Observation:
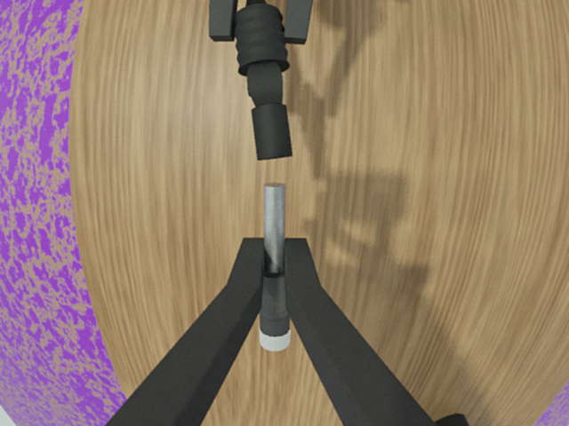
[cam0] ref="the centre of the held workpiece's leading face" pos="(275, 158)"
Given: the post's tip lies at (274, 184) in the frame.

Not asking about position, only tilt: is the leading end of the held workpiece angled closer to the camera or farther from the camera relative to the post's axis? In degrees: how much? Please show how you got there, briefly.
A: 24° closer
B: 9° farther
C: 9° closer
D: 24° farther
If it were straight, the held workpiece would be seen about 83° from end-on
It's seen about 92° from end-on
Its rear end leans 92 - 83 = 9° farther from the camera, so its leading end points closer to the camera
Final answer: C

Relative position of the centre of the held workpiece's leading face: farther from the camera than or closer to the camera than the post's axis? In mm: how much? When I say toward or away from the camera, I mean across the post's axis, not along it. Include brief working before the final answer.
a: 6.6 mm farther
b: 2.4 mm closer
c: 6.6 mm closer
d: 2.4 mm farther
Leading end at (275, 158), post at (274, 184)
Gap along the axis ≈ 8.1 mm
Pushed straight on, it lands at (274, 180)
Its miss has a component of 3.9 px farther from the camera
Scale that way ≈ 0.59 px/mm
Offset = 3.9 / 0.59 = 6.6 mm
Final answer: a

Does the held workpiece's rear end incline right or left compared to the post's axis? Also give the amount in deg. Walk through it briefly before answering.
Leading end at (275, 158)
50 mm back along its center line: (259, 30)
If it were straight, that would be at (277, 21)
The difference has a component of 18.2 px left
At about 2.77 px/mm, that's 18.2 / 2.77 = 6.6 mm
Its rear end leans asin(6.6 / 50) = 8° that way, so its leading end points right
Final answer: left, 8°
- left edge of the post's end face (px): (263, 184)
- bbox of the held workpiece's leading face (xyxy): [257, 156, 292, 160]
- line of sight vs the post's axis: 78°
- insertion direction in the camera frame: [-0.01, 0.95, 0.31]
